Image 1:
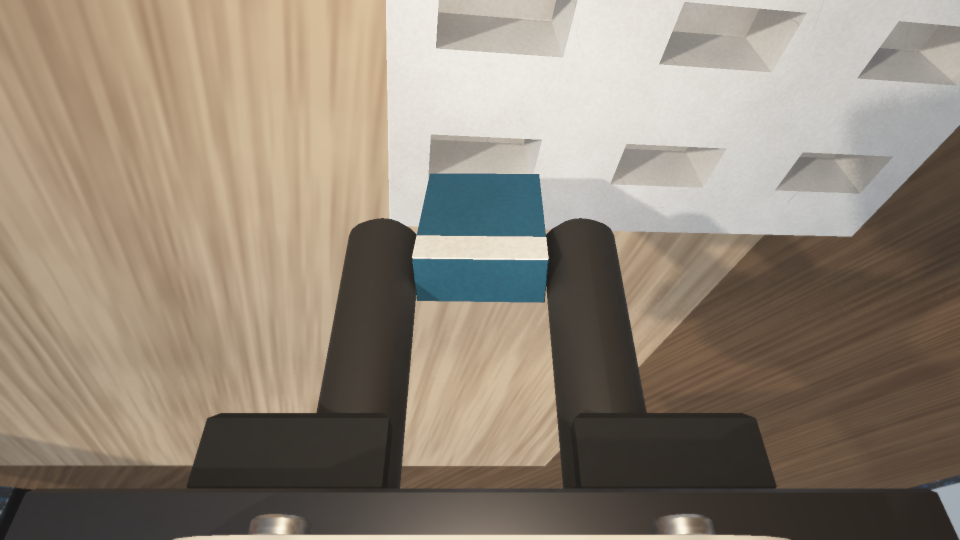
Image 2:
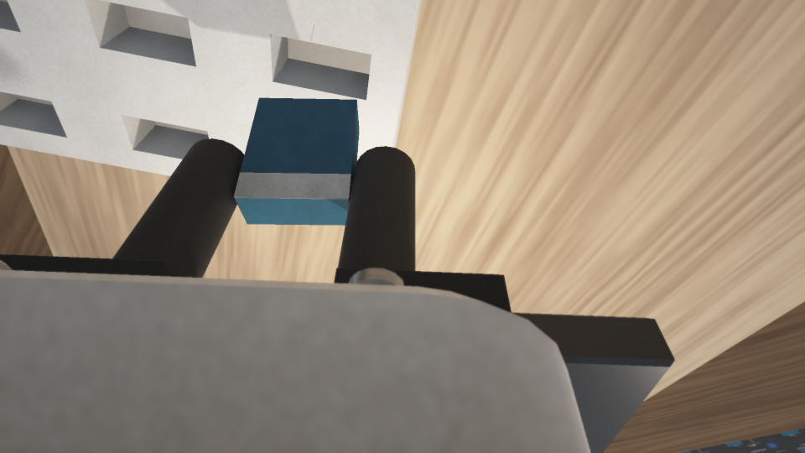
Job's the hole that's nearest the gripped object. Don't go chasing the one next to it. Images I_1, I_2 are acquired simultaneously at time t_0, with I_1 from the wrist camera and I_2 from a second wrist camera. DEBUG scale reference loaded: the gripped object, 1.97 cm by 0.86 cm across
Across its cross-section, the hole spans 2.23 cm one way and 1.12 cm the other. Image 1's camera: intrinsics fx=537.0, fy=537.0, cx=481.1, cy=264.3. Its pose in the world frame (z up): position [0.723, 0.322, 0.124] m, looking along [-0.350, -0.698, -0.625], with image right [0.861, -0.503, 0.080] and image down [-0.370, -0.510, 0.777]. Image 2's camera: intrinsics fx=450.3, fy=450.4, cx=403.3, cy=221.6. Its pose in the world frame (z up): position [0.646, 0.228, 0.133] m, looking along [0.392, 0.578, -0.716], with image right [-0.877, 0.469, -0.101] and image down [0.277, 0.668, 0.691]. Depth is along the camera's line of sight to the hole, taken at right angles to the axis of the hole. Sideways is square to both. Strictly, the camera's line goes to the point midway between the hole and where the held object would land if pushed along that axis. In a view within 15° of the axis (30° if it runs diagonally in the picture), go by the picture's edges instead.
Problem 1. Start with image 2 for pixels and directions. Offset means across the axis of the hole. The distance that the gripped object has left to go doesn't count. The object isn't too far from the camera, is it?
Yes, it is.
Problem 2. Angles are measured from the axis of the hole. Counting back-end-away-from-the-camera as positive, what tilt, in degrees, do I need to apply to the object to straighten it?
-8 degrees
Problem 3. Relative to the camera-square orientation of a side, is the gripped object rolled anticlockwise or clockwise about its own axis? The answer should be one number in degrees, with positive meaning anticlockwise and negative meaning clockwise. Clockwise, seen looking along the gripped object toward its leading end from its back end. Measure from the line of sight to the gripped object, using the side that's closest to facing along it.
15
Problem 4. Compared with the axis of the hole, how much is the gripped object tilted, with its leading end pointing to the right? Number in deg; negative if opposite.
-11
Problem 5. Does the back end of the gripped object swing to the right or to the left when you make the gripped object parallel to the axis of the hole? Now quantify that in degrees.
11° left
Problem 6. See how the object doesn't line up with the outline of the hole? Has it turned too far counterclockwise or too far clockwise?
counterclockwise
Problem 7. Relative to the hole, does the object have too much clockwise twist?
No.
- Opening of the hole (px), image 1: (483, 159)
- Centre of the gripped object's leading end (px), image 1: (484, 193)
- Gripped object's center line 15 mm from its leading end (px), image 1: (482, 241)
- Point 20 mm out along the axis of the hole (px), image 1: (492, 230)
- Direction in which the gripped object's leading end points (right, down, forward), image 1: [0.03, -0.62, 0.78]
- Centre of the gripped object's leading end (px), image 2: (311, 114)
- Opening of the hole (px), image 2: (320, 68)
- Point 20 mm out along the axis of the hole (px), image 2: (296, 114)
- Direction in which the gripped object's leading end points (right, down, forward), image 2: [0.00, -0.84, 0.55]
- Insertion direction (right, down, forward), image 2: [0.10, -0.69, 0.72]
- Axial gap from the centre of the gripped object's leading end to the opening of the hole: 13.8 mm
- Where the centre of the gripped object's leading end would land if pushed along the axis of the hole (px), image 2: (326, 83)
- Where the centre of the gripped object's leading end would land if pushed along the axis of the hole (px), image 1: (478, 146)
